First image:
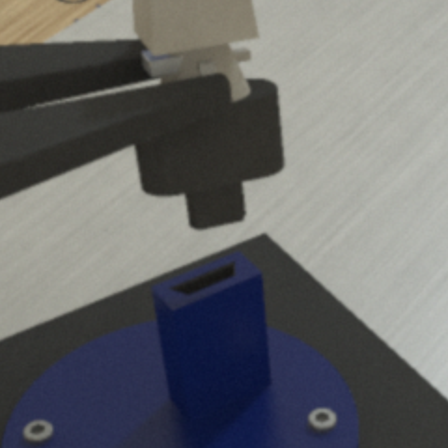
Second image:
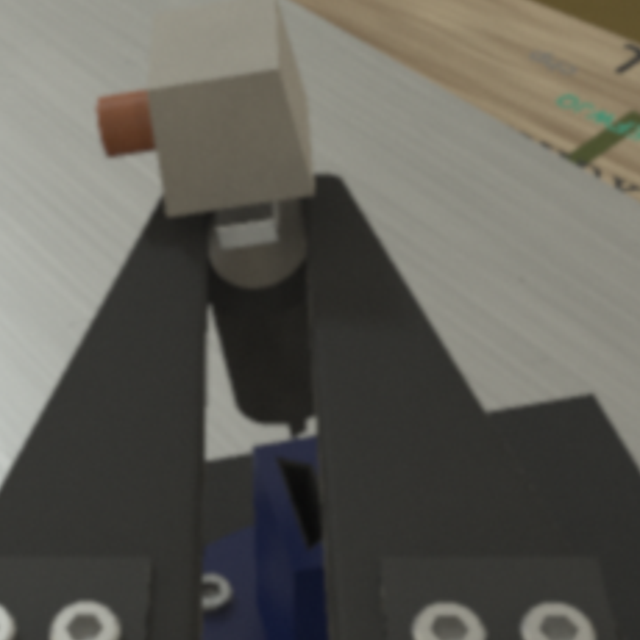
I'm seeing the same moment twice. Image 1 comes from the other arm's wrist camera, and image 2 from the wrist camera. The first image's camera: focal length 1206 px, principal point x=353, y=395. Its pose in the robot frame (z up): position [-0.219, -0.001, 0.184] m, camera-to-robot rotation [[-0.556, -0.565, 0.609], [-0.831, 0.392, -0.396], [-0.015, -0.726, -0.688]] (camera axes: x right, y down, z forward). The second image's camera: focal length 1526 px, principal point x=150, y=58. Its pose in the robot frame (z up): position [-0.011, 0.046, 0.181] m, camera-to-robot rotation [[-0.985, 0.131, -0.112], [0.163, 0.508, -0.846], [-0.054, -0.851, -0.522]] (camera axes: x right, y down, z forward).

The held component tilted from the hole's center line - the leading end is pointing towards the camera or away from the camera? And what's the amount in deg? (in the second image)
1° towards
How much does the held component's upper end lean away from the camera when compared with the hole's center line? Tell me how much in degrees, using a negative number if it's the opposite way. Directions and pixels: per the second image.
+1
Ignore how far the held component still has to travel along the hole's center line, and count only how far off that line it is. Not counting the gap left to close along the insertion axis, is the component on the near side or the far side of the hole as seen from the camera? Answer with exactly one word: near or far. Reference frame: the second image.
far
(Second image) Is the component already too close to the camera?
No
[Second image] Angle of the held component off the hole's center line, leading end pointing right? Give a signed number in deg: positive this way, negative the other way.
+10
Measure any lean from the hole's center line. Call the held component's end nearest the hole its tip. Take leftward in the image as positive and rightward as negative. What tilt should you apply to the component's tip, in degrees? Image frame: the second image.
10°
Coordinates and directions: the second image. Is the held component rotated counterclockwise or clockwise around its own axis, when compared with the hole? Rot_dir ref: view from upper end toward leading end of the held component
Clockwise
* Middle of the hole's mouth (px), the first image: x=206, y=279
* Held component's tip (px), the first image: x=219, y=224
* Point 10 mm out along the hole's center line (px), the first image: x=201, y=238
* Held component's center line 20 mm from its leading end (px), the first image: x=207, y=125
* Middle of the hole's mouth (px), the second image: x=307, y=499
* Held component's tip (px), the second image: x=298, y=405
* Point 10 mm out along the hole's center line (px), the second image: x=307, y=440
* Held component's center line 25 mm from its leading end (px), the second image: x=260, y=241
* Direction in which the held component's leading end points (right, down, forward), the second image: [0.22, 0.85, 0.48]
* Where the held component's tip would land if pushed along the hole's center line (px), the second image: x=298, y=474
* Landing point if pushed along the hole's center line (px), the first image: x=224, y=272
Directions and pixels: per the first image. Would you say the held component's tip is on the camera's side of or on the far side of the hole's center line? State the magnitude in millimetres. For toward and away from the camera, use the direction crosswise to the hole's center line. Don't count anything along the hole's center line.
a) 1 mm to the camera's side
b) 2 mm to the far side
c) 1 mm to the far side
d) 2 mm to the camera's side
b
